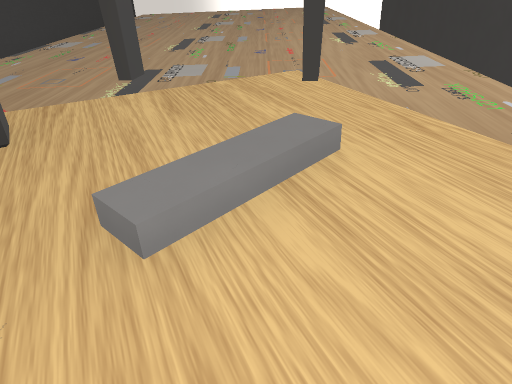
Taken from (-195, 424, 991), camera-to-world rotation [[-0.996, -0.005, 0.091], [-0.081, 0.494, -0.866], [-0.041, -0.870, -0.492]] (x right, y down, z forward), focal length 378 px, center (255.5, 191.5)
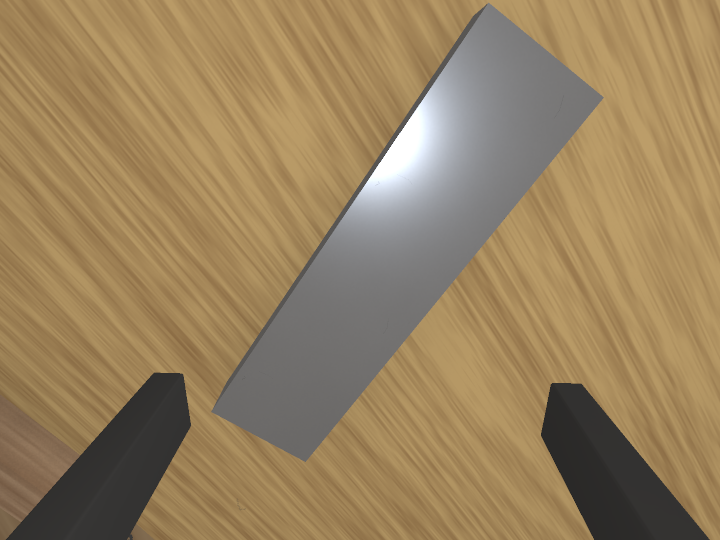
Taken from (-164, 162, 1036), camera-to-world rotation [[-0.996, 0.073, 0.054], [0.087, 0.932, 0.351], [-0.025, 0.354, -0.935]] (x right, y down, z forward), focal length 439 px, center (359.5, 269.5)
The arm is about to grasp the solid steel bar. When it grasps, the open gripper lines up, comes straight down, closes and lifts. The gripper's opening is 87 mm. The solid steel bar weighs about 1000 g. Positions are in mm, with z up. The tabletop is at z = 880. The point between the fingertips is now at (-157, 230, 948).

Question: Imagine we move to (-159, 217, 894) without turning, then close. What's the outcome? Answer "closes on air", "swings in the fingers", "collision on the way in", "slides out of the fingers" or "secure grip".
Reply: slides out of the fingers

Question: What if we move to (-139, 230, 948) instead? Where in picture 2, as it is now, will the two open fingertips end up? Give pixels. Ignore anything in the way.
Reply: (116, 405) and (470, 414)

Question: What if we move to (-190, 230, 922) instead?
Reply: (330, 340) and (629, 347)
